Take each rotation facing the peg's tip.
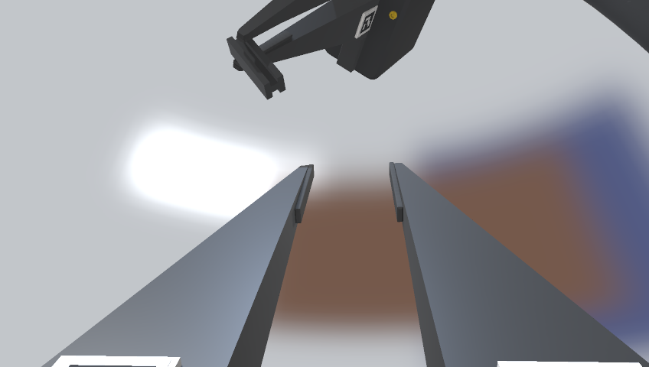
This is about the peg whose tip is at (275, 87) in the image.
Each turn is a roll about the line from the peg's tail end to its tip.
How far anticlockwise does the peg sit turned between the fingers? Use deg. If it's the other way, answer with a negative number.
20.4

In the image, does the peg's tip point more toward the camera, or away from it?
toward
